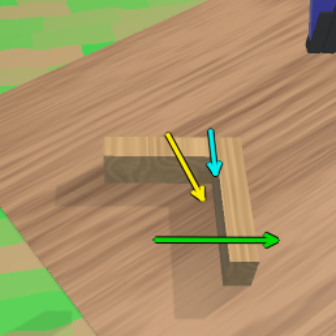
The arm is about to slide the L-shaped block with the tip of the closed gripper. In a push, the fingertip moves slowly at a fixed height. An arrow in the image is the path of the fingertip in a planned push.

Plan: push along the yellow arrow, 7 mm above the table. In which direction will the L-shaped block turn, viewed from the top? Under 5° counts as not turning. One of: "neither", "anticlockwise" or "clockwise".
neither

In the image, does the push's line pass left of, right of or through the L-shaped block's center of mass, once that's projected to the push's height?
Through it

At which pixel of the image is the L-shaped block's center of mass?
(199, 187)

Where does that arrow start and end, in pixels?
From (167, 134) to (202, 199)
